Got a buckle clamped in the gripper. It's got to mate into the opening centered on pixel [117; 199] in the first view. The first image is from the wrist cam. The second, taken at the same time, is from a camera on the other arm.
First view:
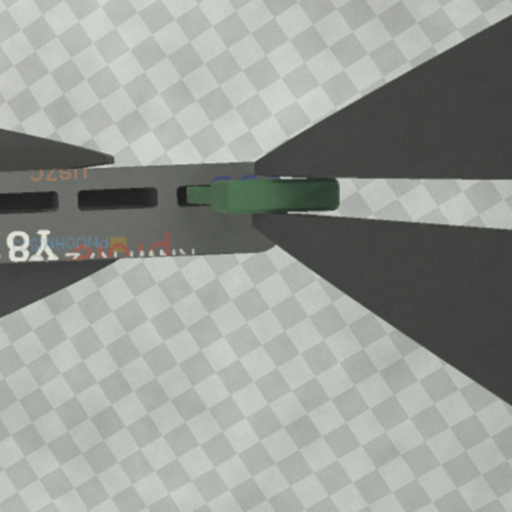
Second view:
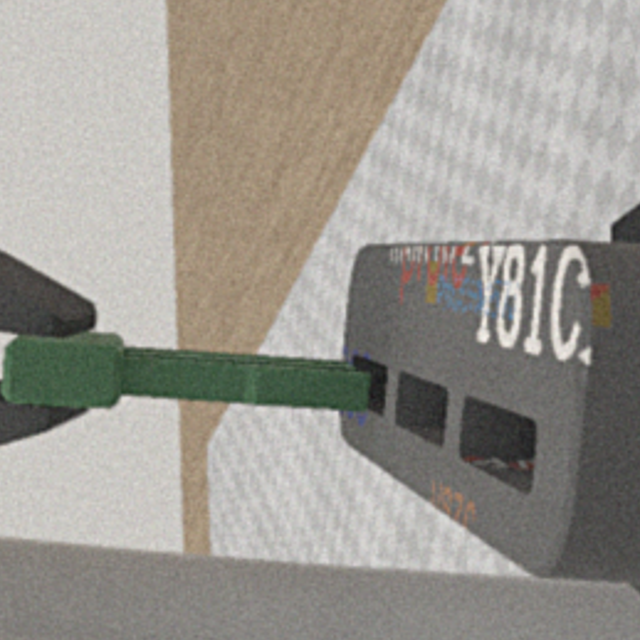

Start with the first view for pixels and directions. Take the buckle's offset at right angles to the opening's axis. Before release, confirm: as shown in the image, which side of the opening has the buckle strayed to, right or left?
Right
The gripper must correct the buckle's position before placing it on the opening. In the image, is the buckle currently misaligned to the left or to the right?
To the right
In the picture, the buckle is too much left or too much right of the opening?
Too much right
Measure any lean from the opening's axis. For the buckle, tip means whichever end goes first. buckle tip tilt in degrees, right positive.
-2
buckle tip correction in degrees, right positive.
2
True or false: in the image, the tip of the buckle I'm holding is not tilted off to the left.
False
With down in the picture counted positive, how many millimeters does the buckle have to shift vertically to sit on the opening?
2 mm
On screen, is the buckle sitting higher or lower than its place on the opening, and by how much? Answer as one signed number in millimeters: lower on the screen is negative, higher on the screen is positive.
+2 mm
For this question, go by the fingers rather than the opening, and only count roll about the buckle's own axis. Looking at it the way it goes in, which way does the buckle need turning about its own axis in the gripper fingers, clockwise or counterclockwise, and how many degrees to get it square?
4° clockwise
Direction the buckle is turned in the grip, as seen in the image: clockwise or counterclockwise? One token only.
counterclockwise
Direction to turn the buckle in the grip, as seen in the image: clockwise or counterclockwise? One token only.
clockwise
